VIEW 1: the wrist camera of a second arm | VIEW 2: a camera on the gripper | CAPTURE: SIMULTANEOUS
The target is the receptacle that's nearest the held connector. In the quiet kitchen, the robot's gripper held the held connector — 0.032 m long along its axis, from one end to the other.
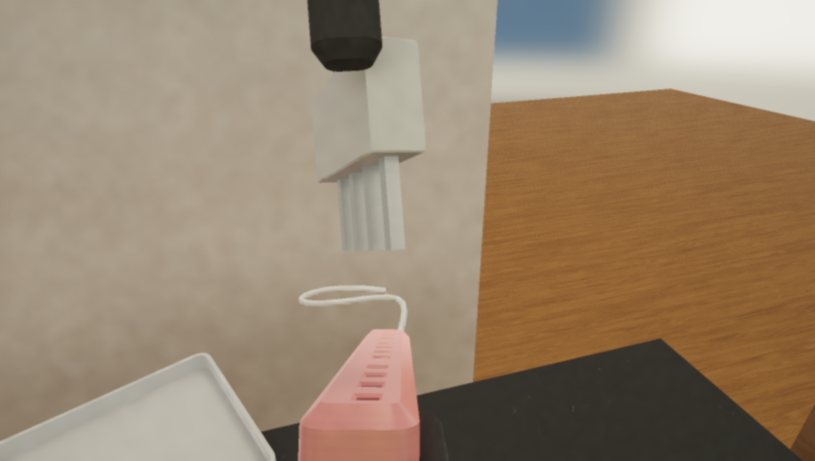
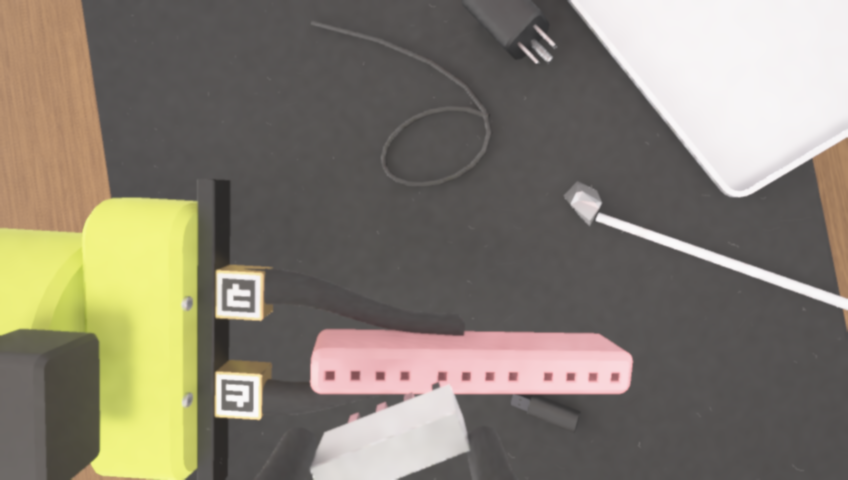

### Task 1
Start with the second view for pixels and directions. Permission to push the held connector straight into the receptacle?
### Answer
Not yet. Swing the held connector's tail end 6 degrees to the right and 6 degrees away from the viewer, pivoting on its leading end. Turn it 24 degrees clockwise, as seen from its tail end. Shift the held connector 8 mm to the left and 1 mm away from the viewer. Then guide it straight in.
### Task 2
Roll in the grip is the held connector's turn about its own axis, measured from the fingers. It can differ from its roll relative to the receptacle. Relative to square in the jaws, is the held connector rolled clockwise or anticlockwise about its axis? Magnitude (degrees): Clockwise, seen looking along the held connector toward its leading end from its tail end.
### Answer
anticlockwise, 21 degrees
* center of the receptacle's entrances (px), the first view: (373, 379)
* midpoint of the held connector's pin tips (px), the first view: (369, 250)
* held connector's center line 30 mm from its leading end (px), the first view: (356, 86)
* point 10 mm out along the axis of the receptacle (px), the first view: (374, 315)
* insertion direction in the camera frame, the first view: [-0.01, 0.99, -0.13]
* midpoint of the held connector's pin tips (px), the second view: (396, 402)
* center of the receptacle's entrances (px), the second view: (367, 376)
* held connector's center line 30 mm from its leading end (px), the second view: (390, 454)
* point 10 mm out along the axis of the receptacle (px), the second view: (368, 390)
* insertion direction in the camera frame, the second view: [-0.12, -0.12, 0.98]
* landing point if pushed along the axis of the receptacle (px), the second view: (392, 371)
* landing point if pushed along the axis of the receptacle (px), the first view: (367, 370)
